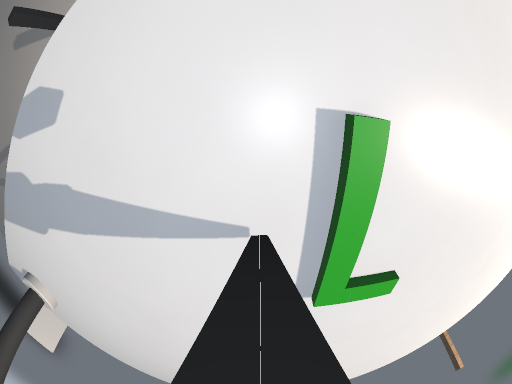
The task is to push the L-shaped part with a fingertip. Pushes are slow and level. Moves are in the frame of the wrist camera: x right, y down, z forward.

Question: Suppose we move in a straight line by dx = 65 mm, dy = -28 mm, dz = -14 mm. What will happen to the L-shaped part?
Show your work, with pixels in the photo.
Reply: The push goes from (259, 239) to (375, 190).
In the photo, it goes mostly right.
The center of mass is at (354, 253).
The push's line passes above the center of mass.
Pushing right, above the center of mass, turns it clockwise.
Answer: It slides, and turns clockwise by about 20° (seen from above).
